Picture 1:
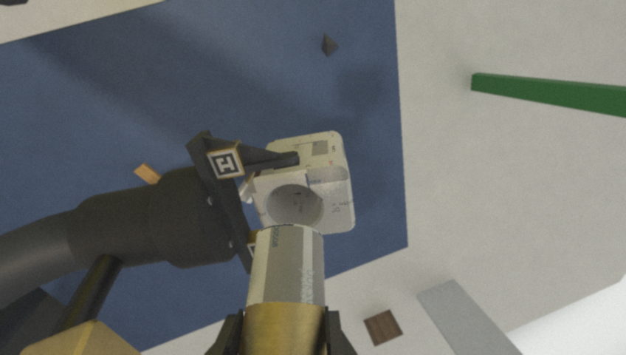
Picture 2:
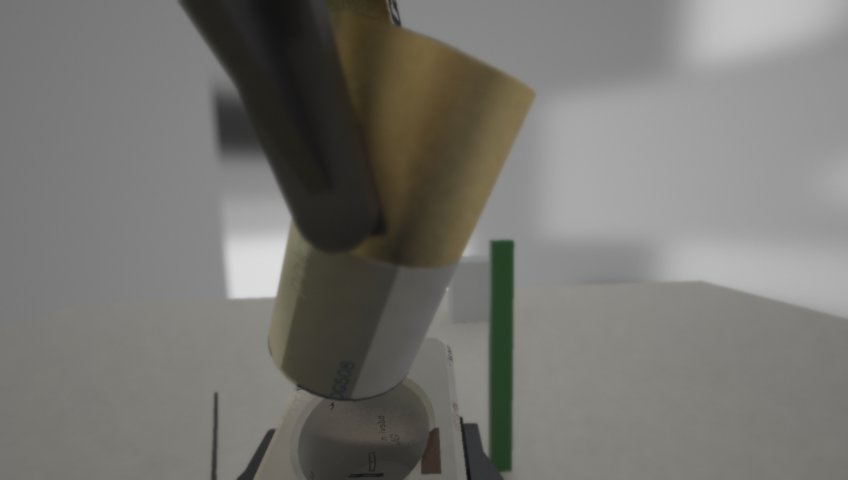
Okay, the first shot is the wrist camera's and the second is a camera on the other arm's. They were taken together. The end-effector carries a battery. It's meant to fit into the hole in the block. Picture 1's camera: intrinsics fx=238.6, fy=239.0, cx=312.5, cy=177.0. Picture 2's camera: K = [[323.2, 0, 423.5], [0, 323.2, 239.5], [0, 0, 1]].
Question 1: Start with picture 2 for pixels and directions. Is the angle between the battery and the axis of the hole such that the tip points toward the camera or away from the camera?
Away

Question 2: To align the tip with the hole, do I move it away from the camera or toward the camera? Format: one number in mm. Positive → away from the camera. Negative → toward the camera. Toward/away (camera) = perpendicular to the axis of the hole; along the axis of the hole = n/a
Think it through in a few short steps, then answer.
Picture 2: tip at (345, 338), hole at (364, 423)
Picture 1: tip at (290, 238), hole at (293, 209)
Let g be the gap along the axis, d the offset away from picture 2's camera, and s the offset to the right in picture 2
s ≈ -1.5 mm
In picture 2 it looks 18.1 mm out along the axis: 0.64 g + 0.77 d + 0.01 s = 18.1
In picture 1 it looks 14.5 mm out along the axis: 0.62 g - 0.48 d + 0.63 s = 14.5
Solving: g = 26.2 mm, d = 1.7 mm
=> -1.7

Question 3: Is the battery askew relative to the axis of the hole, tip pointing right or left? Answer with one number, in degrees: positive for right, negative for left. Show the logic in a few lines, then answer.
Tip at (345, 338)
50 mm back along its center line: (415, 125)
If it were straight, that would be at (308, 106)
The difference has a component of 98.9 px right
At about 5.82 px/mm, that's 98.9 / 5.82 = 17.0 mm
Its tail end leans asin(17.0 / 50) = 20° that way, so its tip points left
=> -20
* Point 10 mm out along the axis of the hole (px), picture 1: (291, 220)
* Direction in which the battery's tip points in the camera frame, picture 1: [0.00, -0.79, 0.62]
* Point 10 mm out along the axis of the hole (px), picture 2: (360, 395)
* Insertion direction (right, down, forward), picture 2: [0.03, 0.92, 0.38]
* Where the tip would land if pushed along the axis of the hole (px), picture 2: (358, 419)
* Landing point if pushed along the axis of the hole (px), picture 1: (294, 206)

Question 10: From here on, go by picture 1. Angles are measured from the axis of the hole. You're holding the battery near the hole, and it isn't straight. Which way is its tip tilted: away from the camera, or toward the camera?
toward

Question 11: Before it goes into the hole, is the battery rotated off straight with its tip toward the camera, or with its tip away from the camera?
It's rotated with its tip toward the camera.
